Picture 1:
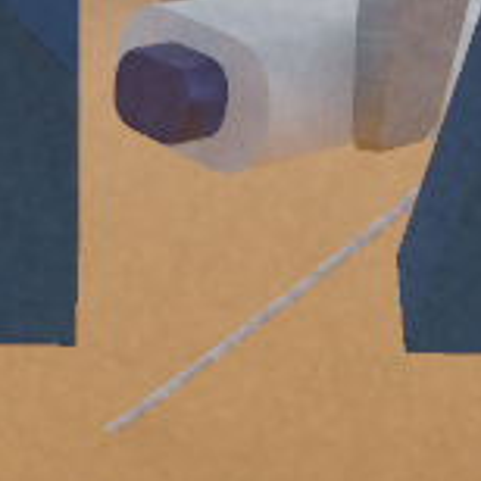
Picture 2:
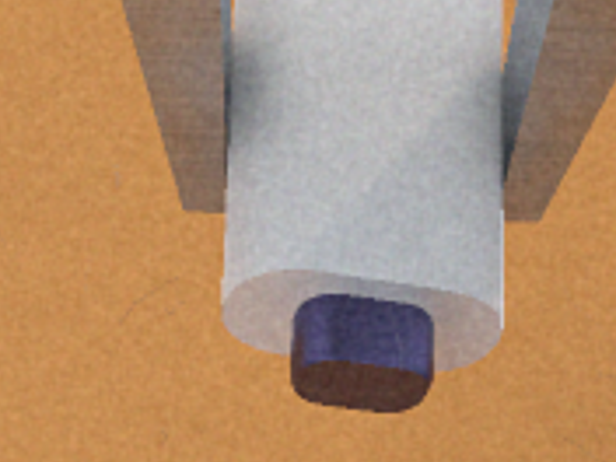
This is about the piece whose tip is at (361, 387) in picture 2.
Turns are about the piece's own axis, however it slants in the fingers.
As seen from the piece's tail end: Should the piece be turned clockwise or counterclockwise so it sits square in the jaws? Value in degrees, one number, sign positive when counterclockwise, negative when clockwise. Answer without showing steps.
-12
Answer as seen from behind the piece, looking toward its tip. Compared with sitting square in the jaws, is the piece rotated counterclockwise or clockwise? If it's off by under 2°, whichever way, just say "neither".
Counterclockwise
